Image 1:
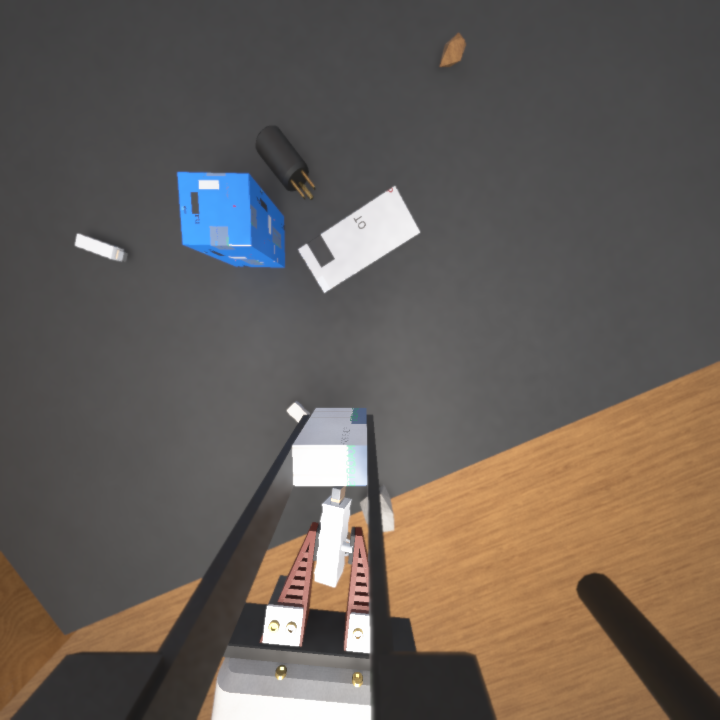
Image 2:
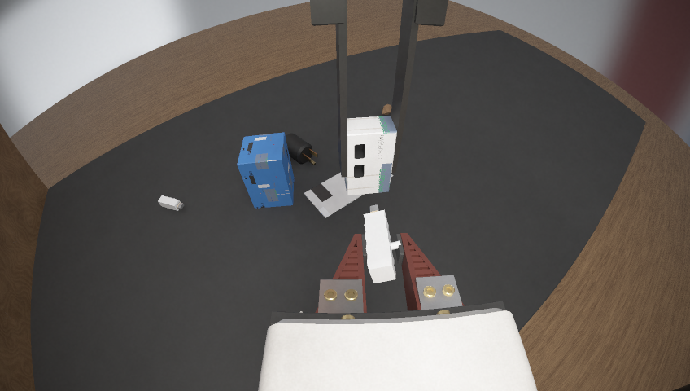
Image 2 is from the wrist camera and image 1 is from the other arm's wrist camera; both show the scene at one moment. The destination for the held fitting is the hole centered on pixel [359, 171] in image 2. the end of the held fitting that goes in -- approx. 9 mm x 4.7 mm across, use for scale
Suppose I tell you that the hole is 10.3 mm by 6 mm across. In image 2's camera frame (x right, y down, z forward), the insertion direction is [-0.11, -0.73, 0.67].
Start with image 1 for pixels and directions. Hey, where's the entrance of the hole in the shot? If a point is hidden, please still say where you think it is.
(323, 453)
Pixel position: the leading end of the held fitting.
(339, 485)
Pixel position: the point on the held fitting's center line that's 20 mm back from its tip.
(334, 525)
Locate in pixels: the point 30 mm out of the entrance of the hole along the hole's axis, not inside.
(324, 512)
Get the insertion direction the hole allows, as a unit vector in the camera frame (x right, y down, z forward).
[0.00, -0.99, -0.12]
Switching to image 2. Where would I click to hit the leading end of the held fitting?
(375, 211)
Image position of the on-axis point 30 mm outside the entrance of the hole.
(367, 210)
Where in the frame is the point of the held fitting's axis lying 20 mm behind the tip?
(378, 236)
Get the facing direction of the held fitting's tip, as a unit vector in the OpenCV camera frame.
[0.00, -0.60, 0.80]
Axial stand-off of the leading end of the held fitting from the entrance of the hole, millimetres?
22.6 mm
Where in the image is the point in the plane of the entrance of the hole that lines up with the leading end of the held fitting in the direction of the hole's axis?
(368, 182)
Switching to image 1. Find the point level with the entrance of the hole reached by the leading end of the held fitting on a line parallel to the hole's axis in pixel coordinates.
(338, 444)
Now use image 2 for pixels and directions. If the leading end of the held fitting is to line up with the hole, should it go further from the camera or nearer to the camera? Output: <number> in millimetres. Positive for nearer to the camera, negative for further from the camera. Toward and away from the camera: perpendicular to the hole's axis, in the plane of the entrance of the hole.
11.4
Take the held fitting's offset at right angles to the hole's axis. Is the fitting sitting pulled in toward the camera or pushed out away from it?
Pushed out away from the camera, 11.4 mm.
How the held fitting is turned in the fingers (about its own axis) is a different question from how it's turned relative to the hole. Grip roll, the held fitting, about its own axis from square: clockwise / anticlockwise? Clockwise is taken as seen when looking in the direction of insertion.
Anticlockwise
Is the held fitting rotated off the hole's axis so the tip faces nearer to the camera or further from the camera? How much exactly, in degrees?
12° further
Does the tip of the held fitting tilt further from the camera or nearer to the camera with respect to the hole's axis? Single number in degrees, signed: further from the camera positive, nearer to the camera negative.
12
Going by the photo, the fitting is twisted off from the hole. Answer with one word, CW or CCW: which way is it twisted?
CCW
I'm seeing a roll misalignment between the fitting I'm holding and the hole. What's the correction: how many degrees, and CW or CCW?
15° CW
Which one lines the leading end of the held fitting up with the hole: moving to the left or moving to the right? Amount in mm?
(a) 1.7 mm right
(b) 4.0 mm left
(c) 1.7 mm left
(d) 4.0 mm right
b
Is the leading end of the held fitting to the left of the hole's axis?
No
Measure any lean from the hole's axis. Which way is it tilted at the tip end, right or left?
right
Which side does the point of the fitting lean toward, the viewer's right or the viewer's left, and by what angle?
The viewer's right, 4°
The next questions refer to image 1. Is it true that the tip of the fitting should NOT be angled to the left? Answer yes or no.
no
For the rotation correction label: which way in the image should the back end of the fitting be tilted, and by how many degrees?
Right, 8°
